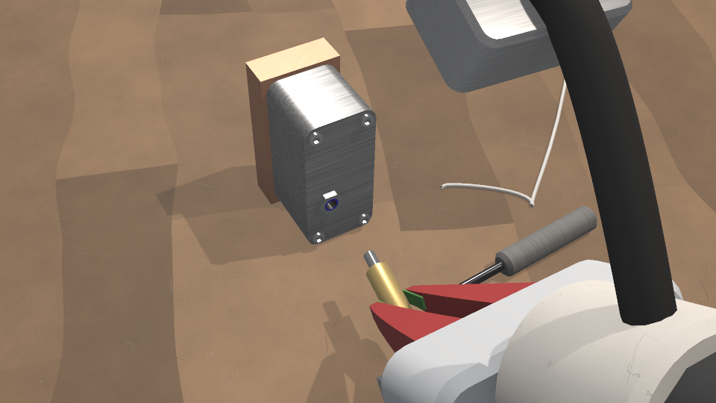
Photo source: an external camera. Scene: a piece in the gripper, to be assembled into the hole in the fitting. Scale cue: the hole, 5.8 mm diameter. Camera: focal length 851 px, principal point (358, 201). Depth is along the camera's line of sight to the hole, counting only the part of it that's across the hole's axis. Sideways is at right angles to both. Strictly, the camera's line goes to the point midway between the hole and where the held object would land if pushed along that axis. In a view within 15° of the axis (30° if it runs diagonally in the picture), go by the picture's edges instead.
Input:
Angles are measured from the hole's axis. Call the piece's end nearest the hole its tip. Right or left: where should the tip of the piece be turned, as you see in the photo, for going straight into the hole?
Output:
left
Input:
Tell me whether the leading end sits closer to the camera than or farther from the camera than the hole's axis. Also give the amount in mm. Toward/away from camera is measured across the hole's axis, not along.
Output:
0.1 mm closer
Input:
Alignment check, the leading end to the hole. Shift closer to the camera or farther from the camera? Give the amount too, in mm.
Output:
0.1 mm farther
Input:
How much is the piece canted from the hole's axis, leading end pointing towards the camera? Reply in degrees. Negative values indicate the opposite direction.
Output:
-3
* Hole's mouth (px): (331, 204)
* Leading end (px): (368, 253)
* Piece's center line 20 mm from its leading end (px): (385, 285)
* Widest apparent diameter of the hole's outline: 12 px
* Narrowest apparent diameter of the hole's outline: 7 px
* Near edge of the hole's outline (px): (329, 201)
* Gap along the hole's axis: 35.5 mm
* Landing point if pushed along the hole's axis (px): (331, 204)
